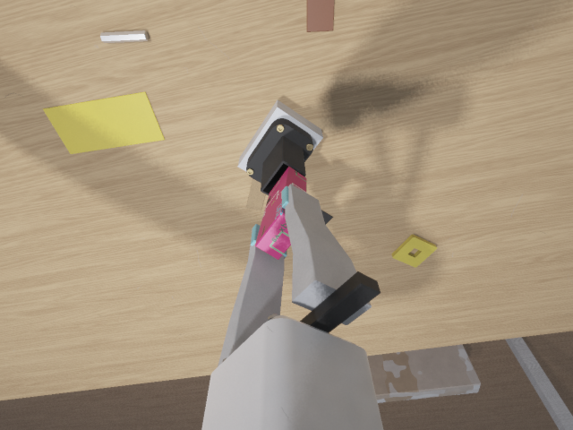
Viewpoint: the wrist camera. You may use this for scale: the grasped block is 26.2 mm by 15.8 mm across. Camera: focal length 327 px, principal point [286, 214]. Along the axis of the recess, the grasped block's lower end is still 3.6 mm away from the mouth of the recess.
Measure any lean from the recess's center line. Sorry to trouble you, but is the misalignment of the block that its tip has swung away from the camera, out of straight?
Yes
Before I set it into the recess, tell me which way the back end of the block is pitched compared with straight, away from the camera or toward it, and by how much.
Toward the camera by 10.4°
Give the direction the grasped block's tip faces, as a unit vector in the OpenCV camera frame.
[0.06, -0.45, 0.89]
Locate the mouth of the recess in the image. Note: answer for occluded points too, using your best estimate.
[282, 183]
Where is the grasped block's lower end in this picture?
[287, 185]
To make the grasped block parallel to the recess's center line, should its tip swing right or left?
left
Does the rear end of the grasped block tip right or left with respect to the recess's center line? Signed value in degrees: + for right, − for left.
-4.1
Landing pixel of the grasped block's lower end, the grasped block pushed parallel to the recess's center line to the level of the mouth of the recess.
[287, 183]
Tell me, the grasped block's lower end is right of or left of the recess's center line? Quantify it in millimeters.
3.6 mm right
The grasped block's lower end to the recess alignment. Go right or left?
left
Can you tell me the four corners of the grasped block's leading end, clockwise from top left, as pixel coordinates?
[289, 167], [305, 178], [286, 203], [270, 192]
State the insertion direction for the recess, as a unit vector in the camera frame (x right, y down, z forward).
[-0.01, -0.61, 0.79]
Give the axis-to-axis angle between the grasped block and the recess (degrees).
11.2
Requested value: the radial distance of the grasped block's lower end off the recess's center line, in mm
3.6
